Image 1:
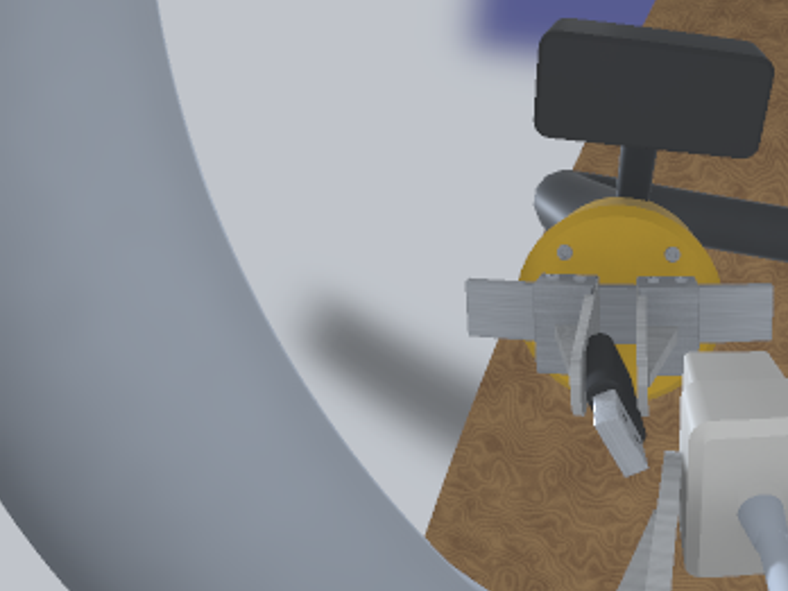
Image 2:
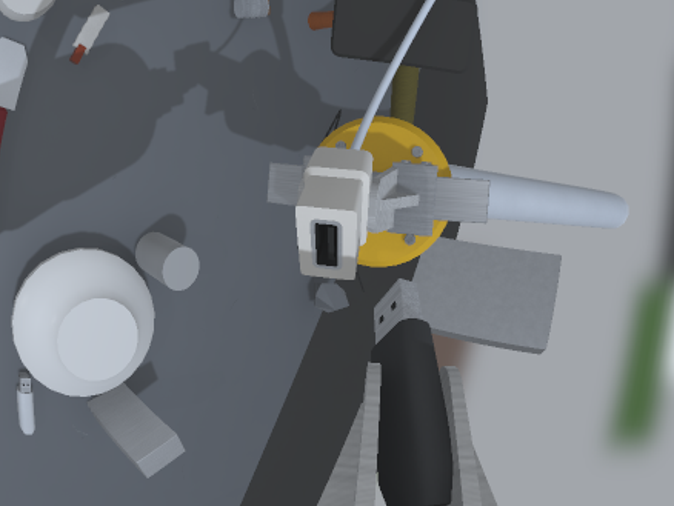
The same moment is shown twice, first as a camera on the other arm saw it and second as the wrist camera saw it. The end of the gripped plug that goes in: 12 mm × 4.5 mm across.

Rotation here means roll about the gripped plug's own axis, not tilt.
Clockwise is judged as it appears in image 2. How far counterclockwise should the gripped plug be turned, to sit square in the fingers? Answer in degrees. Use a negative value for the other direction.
24
